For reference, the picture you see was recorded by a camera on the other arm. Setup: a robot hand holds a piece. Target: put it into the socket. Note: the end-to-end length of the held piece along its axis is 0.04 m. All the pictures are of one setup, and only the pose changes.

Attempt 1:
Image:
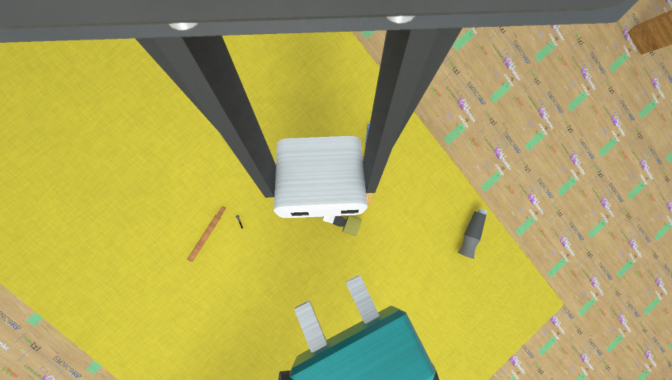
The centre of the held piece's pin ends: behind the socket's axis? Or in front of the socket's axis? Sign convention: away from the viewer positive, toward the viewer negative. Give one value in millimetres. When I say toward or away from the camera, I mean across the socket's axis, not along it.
0
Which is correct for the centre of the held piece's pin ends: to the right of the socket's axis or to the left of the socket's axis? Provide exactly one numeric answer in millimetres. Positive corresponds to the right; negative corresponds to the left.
0
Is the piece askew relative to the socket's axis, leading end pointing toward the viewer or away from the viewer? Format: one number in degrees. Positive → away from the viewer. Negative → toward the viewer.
-4
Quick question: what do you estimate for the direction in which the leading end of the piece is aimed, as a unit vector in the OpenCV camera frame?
[-0.43, -0.86, 0.28]
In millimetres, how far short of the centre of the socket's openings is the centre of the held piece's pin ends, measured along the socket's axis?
32 mm

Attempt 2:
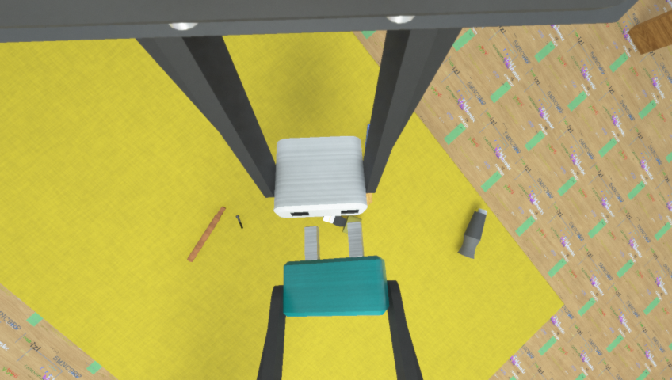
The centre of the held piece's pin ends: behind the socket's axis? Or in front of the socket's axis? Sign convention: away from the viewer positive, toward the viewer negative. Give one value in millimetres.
+16
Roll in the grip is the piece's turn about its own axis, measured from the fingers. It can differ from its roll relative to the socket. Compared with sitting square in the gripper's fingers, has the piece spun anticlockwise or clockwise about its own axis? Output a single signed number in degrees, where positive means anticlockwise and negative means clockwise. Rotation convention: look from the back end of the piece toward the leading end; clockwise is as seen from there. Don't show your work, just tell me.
+16
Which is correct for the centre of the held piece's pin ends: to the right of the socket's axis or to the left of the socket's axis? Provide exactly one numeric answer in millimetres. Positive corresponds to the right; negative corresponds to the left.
+3
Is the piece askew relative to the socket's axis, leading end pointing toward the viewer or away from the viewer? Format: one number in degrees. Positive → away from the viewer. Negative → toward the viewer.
-5
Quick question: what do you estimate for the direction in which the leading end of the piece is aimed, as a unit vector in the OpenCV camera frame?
[-0.05, -0.95, 0.31]
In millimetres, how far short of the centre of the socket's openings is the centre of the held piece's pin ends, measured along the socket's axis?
1 mm

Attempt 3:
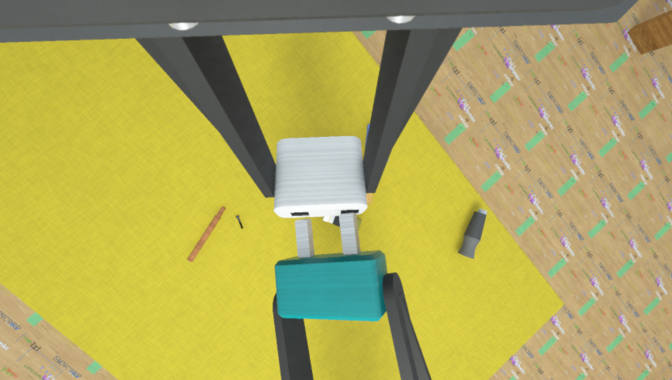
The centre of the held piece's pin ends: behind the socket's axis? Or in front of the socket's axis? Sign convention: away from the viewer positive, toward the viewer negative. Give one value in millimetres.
0
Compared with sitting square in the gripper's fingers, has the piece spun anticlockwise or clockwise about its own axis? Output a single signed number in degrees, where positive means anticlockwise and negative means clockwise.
+1
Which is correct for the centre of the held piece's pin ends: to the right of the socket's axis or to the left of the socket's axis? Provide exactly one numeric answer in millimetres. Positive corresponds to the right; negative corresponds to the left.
0
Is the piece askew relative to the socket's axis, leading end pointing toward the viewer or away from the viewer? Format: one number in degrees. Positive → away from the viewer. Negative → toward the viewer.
-14
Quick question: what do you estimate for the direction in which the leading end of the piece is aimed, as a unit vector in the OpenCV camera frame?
[-0.11, -0.98, 0.15]
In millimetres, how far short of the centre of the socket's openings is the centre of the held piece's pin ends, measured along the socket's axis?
2 mm

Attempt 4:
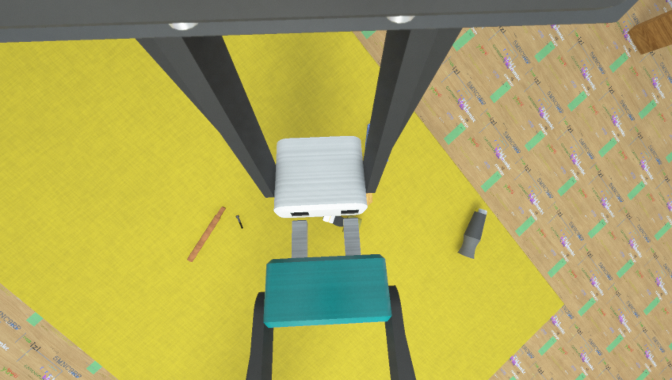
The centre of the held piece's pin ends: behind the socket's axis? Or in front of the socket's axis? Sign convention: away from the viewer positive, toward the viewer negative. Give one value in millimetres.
0
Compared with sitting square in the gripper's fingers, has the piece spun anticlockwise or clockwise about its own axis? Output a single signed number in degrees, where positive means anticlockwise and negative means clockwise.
0
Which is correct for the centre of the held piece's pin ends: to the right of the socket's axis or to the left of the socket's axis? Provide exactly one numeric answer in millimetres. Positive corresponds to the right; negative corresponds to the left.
0
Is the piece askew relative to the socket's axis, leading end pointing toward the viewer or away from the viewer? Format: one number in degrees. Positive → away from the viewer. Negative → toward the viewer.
0
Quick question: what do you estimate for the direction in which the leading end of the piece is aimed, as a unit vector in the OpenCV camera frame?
[-0.05, -0.92, 0.38]
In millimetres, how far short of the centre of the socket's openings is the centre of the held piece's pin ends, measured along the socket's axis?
3 mm

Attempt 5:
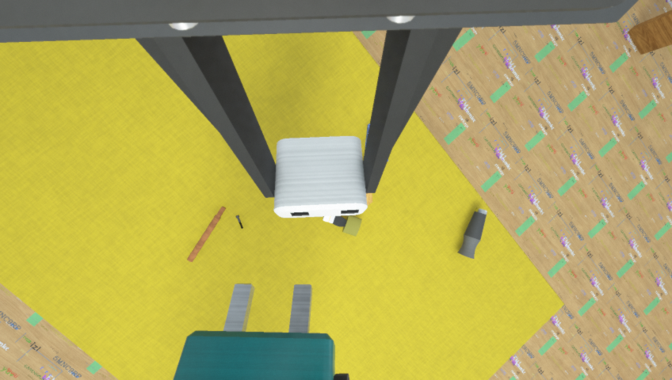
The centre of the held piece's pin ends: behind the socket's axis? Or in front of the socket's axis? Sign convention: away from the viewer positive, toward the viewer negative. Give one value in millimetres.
-5
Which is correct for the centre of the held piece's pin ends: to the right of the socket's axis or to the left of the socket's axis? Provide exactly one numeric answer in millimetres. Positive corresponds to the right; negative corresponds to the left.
-20
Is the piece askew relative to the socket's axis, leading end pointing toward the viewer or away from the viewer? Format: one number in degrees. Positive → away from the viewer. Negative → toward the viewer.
+14
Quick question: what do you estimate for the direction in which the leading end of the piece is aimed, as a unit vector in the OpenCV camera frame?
[0.02, -0.80, 0.60]
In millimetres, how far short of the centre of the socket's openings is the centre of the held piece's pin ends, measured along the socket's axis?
29 mm

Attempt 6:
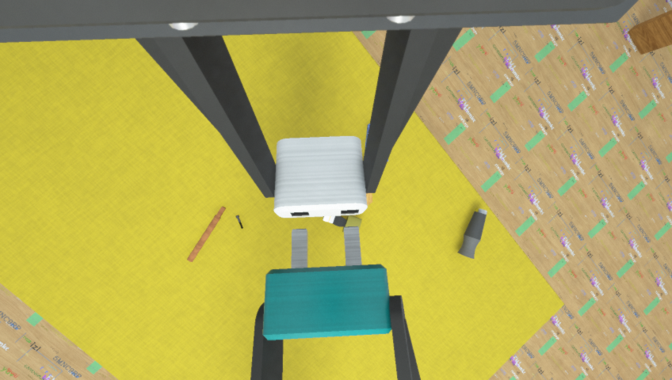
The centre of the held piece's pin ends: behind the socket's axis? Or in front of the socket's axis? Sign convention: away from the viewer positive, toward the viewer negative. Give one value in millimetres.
0
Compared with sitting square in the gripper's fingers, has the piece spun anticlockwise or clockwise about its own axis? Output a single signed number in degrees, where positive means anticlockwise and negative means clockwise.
-16
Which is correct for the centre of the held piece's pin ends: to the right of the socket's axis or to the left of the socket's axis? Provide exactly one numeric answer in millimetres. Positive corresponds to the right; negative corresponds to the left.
0
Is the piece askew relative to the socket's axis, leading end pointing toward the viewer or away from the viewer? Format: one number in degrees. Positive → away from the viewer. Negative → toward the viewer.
0
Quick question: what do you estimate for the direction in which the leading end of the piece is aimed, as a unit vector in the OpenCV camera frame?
[-0.05, -0.92, 0.38]
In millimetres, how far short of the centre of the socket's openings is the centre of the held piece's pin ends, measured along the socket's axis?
7 mm

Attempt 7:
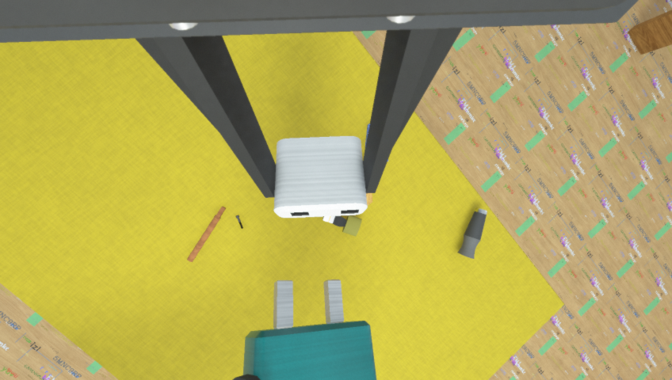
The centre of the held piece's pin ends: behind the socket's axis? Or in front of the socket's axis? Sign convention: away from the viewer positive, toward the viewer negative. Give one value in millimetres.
+5
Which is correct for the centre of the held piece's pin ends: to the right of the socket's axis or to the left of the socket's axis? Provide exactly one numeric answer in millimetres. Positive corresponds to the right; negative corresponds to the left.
-7
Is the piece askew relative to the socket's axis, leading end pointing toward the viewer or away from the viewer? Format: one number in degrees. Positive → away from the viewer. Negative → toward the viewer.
+3
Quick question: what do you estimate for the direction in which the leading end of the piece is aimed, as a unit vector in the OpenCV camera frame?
[-0.08, -0.90, 0.43]
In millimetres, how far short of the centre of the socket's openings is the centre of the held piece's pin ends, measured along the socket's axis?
28 mm

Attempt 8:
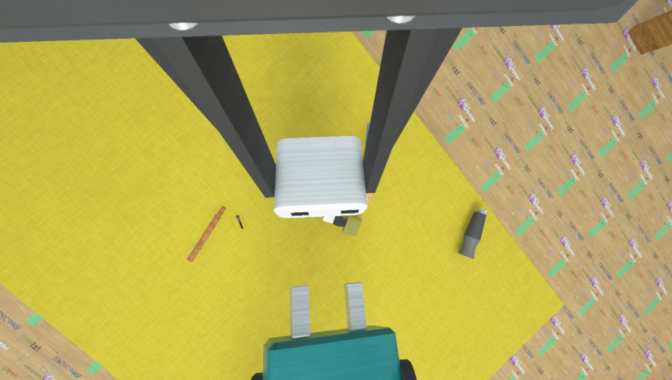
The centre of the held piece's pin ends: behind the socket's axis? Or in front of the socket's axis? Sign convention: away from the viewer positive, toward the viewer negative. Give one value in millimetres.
-2
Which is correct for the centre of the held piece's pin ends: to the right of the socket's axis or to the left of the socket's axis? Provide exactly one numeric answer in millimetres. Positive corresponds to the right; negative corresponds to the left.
0
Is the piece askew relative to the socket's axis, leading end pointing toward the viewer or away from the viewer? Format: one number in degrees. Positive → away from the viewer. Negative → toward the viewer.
0
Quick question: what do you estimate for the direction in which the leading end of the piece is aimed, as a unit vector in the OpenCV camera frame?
[-0.08, -0.92, 0.38]
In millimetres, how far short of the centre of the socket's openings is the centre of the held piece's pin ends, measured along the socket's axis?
30 mm
